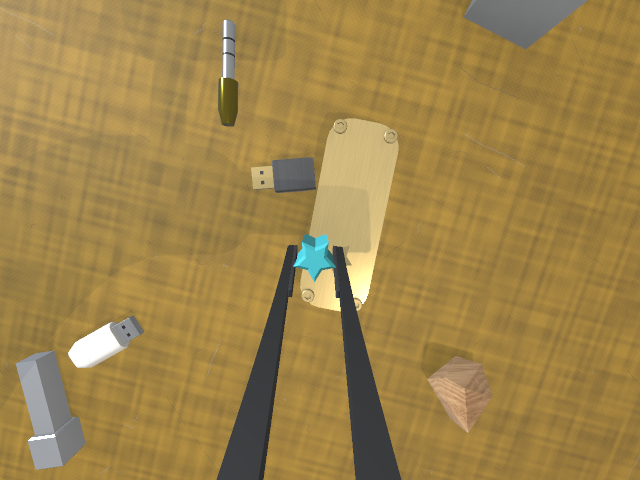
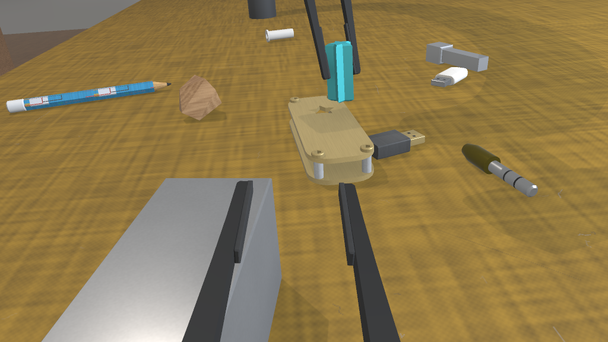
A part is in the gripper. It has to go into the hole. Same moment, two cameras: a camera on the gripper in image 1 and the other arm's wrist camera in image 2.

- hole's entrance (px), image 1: (337, 257)
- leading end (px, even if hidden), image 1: (315, 247)
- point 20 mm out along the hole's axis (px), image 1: (339, 264)
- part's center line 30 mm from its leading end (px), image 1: (314, 258)
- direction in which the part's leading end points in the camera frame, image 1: [-0.01, -0.12, 0.99]
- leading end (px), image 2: (341, 99)
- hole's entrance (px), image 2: (322, 110)
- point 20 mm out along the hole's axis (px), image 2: (320, 80)
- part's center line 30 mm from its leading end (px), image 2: (339, 52)
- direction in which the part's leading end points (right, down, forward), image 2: [0.08, 0.89, 0.45]
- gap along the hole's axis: 7.1 mm
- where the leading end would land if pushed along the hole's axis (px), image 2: (342, 110)
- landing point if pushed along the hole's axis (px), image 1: (315, 245)

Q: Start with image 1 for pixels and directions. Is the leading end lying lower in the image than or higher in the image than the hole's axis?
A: higher

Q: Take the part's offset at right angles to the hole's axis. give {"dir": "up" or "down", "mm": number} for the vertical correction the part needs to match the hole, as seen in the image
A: {"dir": "down", "mm": 6.2}

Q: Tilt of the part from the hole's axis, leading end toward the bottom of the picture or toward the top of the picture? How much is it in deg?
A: up, 1°

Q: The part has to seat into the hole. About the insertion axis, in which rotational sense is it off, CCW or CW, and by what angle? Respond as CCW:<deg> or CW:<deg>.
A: CCW:9

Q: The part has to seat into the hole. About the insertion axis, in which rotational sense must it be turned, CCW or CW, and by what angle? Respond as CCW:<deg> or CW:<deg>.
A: CW:9

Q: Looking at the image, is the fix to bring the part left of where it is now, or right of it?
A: The fix is to bring it right.

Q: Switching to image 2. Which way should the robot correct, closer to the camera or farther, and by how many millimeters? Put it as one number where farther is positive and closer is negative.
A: +1.4 mm

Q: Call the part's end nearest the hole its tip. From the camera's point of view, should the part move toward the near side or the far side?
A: Toward the far side.

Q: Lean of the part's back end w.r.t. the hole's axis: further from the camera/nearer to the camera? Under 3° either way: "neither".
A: neither

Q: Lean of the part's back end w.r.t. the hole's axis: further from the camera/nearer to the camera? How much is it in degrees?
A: further, 1°
